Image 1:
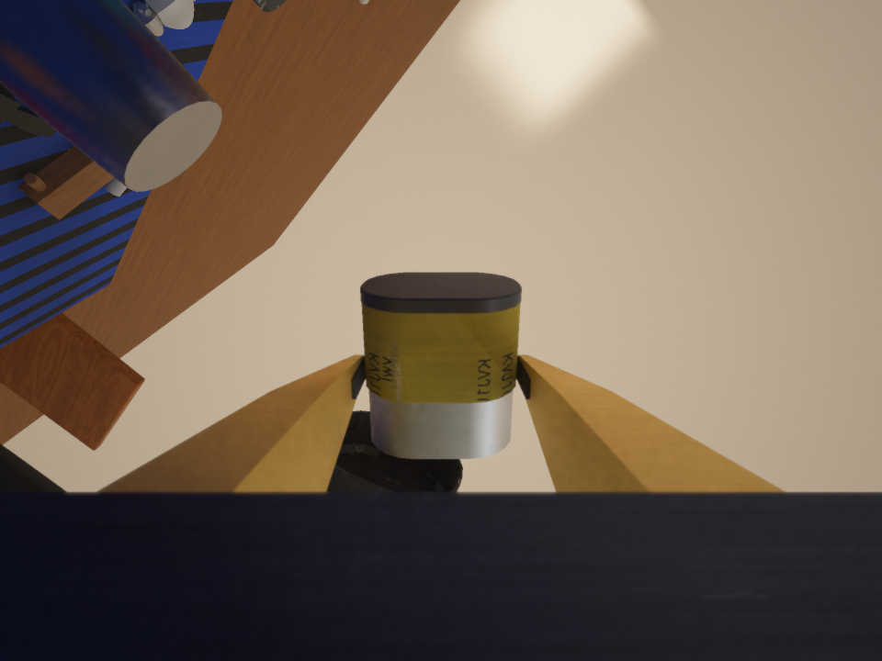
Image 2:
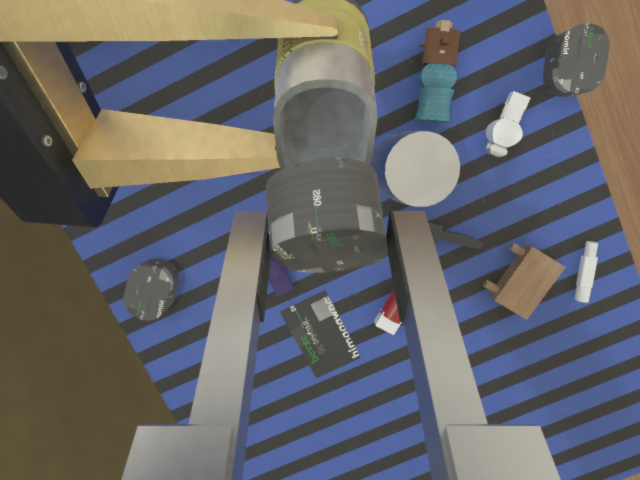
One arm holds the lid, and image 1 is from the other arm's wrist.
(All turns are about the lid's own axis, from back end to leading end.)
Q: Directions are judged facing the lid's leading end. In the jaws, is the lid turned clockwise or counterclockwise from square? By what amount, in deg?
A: 11.5° clockwise

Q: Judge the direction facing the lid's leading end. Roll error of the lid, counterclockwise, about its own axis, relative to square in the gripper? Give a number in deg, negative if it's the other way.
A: -11.5
